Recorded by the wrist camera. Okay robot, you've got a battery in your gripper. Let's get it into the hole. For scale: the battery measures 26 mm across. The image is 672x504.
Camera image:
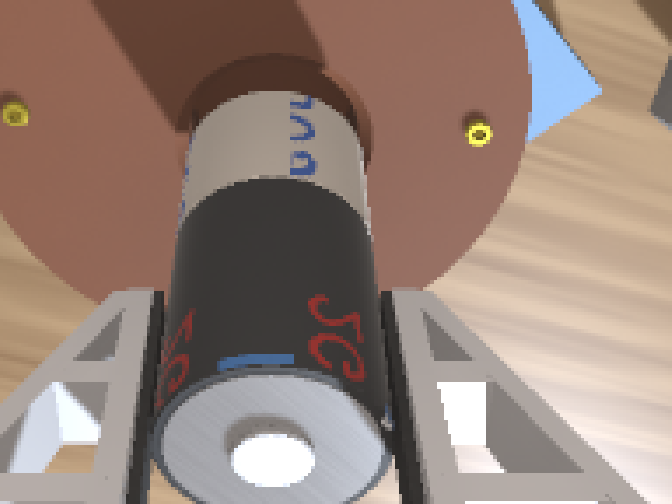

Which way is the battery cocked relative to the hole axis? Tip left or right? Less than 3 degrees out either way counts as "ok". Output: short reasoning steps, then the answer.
Tip at (274, 161)
50 mm back along its center line: (272, 450)
If it were straight, that would be at (281, 411)
The difference has a component of 10.5 px left
At about 9.55 px/mm, that's 10.5 / 9.55 = 1.1 mm
Its back end leans asin(1.1 / 50) = 1° that way, so its tip points right
Final answer: ok

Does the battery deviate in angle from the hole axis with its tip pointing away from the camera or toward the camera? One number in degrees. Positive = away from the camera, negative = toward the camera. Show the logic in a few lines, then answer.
If it were straight, the battery would be seen about 31° from end-on
It's seen about 38° from end-on
Its back end leans 38 - 31 = 7° away from the camera, so its tip points toward the camera
Final answer: -7

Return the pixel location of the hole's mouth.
(274, 142)

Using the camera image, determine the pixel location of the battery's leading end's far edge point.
(276, 228)

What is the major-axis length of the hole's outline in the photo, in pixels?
172

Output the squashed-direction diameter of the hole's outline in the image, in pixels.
149

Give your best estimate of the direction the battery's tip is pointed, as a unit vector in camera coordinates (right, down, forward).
[0.02, -0.53, 0.85]

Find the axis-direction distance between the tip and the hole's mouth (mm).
6.1

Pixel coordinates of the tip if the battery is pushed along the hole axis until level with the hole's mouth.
(274, 141)
